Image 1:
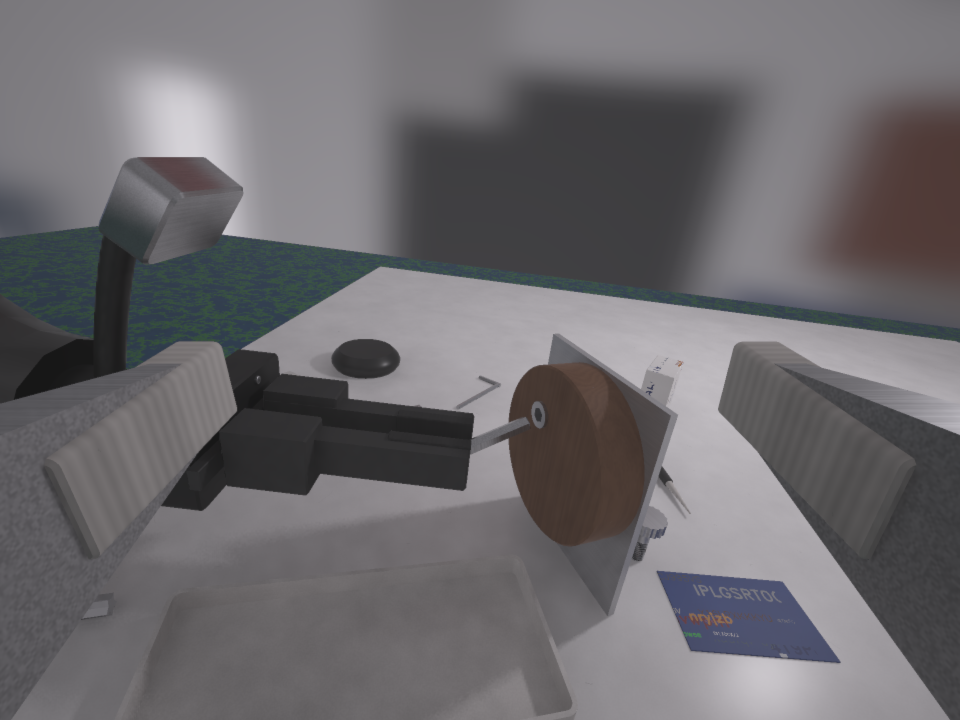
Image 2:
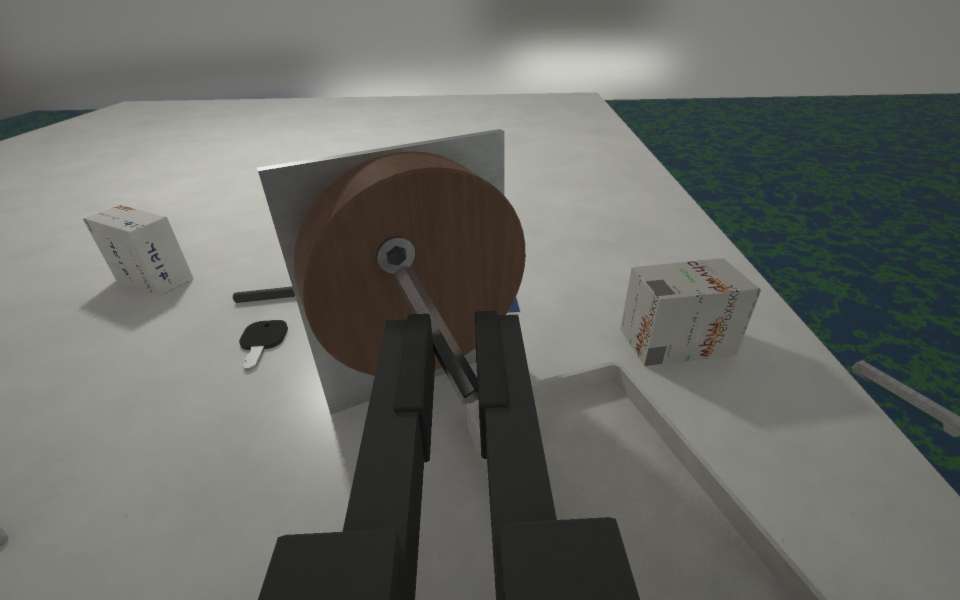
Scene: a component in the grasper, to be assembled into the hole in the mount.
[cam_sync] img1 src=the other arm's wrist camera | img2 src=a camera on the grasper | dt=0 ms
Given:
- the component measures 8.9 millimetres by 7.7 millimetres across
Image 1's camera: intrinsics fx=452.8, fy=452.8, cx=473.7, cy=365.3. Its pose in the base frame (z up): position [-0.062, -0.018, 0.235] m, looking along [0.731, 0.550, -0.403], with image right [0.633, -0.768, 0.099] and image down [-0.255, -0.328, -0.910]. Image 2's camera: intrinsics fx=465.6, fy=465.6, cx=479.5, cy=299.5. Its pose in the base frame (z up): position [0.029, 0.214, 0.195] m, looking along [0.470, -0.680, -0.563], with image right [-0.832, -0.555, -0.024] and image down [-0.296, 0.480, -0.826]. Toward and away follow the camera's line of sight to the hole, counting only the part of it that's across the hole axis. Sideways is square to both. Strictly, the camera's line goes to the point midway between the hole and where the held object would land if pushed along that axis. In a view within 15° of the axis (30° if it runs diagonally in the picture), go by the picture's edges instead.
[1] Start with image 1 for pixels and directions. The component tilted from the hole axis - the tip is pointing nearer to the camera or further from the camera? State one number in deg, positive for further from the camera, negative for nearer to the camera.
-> -8
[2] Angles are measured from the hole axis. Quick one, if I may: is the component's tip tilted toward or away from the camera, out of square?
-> Toward
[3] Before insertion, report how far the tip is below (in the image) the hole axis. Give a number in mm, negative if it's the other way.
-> +3.8
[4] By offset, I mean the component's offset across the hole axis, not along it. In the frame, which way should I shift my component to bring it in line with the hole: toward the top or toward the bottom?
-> top
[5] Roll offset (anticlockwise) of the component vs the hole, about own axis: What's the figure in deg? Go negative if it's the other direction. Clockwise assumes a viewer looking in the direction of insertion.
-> 0
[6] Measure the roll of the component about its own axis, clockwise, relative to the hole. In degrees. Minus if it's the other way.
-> 0
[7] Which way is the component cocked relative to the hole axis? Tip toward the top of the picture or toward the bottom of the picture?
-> up
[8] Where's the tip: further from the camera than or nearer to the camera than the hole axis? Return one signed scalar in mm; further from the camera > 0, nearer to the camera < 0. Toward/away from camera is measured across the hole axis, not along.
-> +2.8
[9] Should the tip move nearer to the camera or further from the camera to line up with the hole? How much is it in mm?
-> nearer, 2.8 mm
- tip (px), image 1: (527, 422)
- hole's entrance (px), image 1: (538, 414)
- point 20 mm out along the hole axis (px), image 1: (508, 418)
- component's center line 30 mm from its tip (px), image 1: (482, 441)
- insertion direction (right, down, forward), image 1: [0.93, -0.06, 0.37]
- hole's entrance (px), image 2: (396, 256)
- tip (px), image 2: (402, 272)
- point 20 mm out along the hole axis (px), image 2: (413, 278)
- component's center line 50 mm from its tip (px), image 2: (456, 367)
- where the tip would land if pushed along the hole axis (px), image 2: (397, 265)
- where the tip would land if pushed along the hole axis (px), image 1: (536, 421)
